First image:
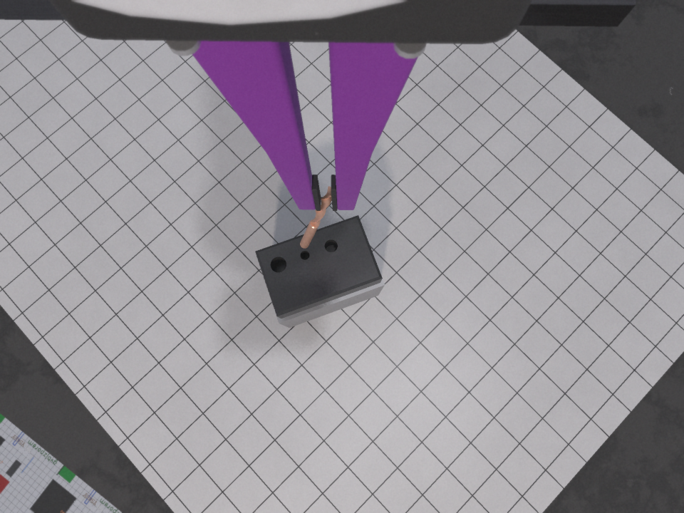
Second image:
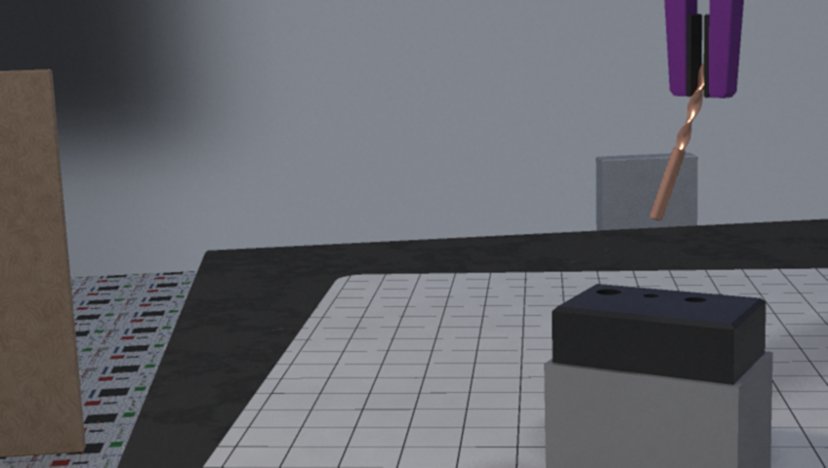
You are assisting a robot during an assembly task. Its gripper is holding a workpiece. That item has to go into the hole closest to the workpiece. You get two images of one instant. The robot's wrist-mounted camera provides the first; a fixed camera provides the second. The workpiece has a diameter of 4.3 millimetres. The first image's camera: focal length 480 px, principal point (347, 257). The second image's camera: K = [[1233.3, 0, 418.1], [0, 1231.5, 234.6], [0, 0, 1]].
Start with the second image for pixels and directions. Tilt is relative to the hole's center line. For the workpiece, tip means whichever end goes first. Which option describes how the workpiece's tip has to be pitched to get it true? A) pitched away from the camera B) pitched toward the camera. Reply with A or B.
B
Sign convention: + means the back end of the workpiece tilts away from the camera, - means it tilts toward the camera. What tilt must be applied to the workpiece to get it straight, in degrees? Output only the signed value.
+2
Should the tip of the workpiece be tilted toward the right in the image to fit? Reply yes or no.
yes
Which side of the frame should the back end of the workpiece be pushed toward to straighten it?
Left
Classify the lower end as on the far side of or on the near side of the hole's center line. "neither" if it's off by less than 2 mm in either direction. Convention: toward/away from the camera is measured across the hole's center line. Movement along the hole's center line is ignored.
neither
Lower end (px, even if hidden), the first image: (304, 244)
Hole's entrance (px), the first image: (304, 255)
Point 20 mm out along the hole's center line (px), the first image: (301, 247)
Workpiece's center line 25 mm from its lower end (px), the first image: (314, 222)
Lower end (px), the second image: (655, 218)
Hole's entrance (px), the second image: (651, 295)
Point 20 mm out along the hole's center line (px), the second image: (651, 235)
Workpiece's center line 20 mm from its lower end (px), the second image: (675, 160)
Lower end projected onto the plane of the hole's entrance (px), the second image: (655, 296)
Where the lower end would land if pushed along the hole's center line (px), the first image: (308, 255)
